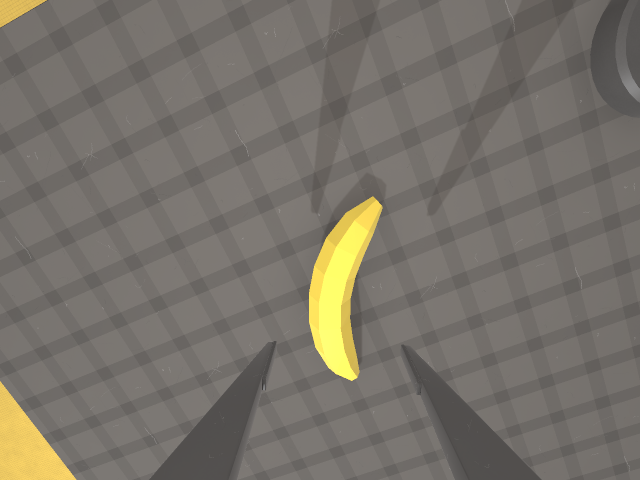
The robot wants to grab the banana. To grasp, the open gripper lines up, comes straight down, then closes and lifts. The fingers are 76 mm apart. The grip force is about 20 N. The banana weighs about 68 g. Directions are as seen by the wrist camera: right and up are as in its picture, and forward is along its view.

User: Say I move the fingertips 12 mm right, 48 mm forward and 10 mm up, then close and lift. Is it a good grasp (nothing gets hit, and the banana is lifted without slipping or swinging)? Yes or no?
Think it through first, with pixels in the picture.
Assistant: Open fingertips: (301, 310) and (398, 313)
Their height above the table: 5 mm
Way in: clear.
The fingers overlap it by 22 mm from their tips.
Width at the pads: 32 mm
Once gripped, the pads press on it about 15° from head-on.
Weight: about 68 g
Center of mass: (338, 296), 18 mm horizontally from the middle of where it's gripped
The pads can hold that.
Answer: Yes

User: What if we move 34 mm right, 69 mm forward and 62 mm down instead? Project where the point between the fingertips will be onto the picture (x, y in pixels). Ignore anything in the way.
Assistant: (372, 390)

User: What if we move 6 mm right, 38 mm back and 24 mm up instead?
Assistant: (356, 328)
